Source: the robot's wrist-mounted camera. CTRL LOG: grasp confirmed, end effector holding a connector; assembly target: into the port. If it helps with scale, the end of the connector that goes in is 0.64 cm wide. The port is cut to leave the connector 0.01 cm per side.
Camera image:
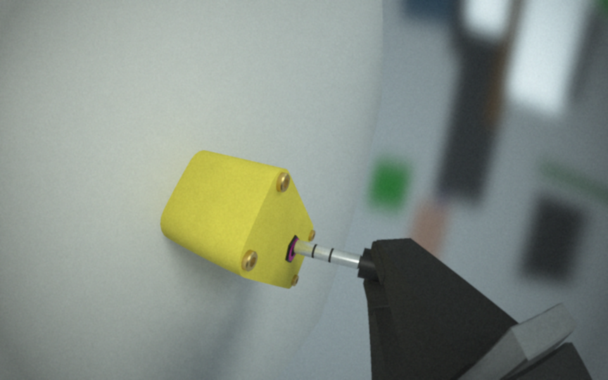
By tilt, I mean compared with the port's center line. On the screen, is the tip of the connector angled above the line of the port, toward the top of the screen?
No
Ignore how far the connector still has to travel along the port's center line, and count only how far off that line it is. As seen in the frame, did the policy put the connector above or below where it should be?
Above
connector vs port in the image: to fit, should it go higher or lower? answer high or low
low
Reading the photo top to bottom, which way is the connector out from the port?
Toward the top
